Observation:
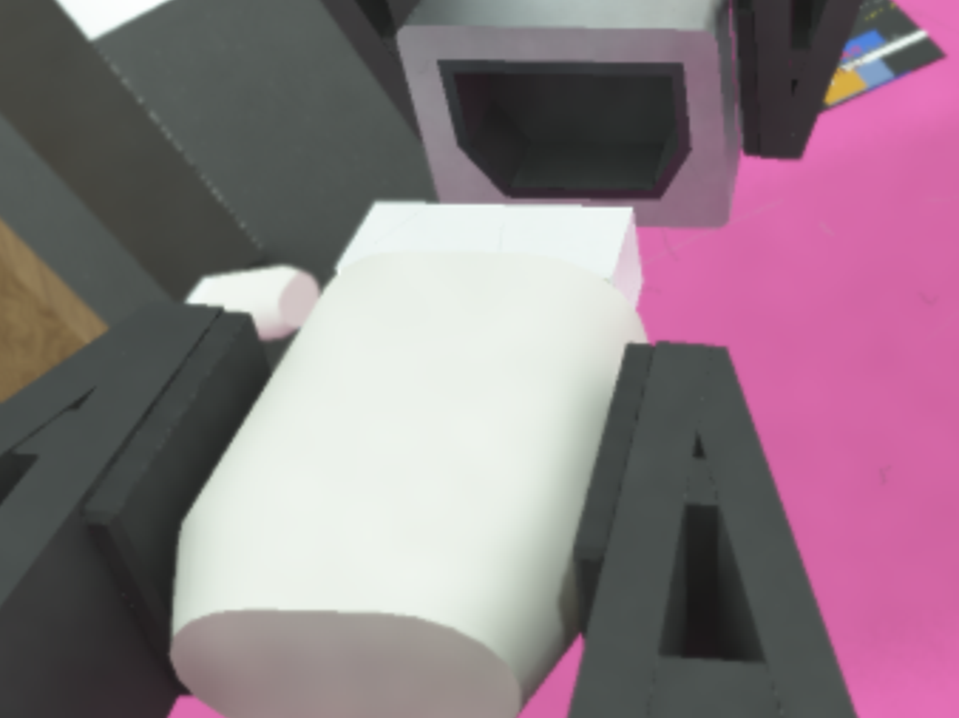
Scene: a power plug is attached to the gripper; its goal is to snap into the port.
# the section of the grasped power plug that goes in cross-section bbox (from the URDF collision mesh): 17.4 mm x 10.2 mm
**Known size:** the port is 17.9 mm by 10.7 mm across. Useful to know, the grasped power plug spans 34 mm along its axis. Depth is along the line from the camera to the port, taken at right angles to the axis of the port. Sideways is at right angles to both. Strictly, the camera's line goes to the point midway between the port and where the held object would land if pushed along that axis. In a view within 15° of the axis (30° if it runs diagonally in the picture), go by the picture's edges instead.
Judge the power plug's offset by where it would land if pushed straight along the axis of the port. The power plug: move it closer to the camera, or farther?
Farther
